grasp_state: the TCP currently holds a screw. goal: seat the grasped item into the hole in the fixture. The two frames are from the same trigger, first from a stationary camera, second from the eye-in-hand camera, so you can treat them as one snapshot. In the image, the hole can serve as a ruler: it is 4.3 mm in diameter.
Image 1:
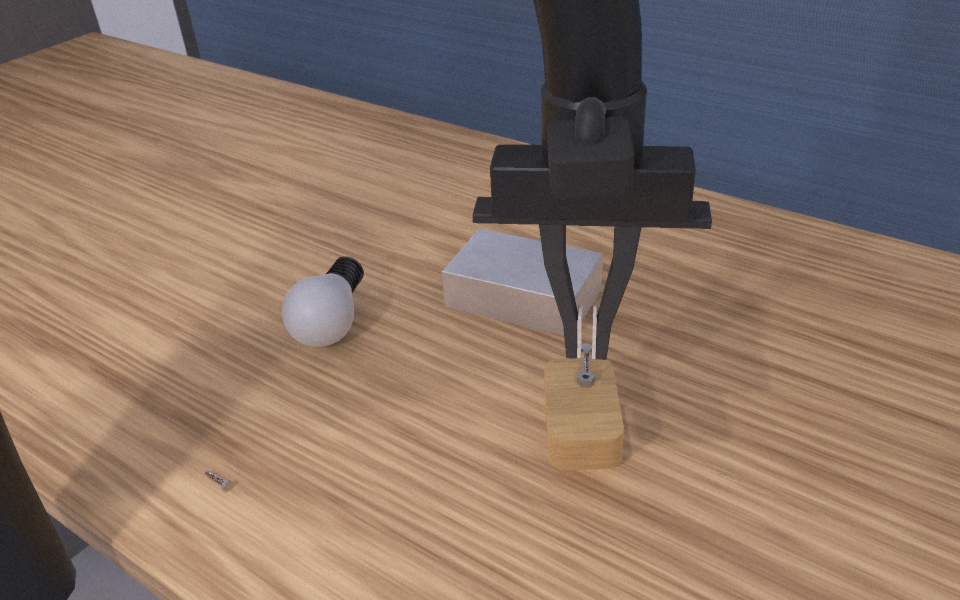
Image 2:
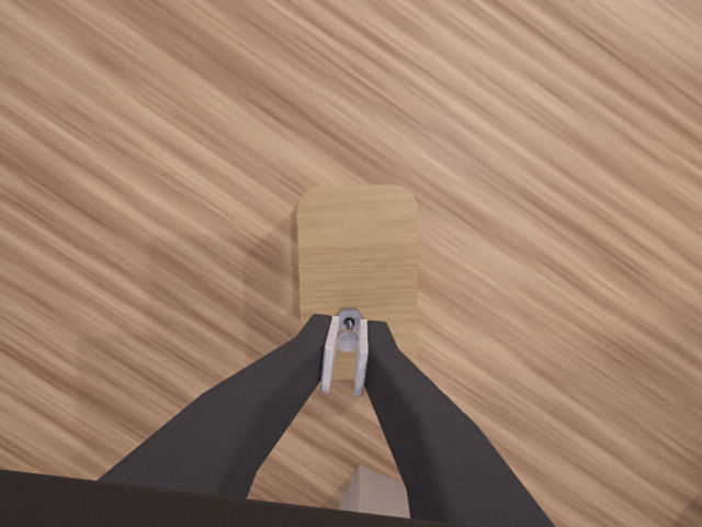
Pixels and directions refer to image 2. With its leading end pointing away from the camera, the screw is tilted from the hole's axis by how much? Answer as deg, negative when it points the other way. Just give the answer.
0
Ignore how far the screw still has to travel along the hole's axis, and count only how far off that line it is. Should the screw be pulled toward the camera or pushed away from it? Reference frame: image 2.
pushed
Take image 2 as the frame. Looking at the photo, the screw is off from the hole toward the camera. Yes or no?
Yes
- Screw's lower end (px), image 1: [586, 372]
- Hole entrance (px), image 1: [586, 375]
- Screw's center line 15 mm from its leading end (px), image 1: [586, 354]
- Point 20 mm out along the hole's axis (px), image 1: [586, 352]
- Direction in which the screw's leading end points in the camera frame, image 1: [0.05, 0.80, 0.59]
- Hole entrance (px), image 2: [349, 323]
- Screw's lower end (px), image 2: [349, 324]
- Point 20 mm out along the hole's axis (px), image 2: [347, 339]
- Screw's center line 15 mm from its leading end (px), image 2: [347, 335]
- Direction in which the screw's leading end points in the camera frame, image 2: [0.03, -0.15, 0.99]
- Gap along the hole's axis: 4 mm
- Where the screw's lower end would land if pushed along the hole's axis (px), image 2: [349, 321]
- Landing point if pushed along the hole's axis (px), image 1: [586, 376]
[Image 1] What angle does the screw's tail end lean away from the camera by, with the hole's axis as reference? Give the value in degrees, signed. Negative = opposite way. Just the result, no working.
0
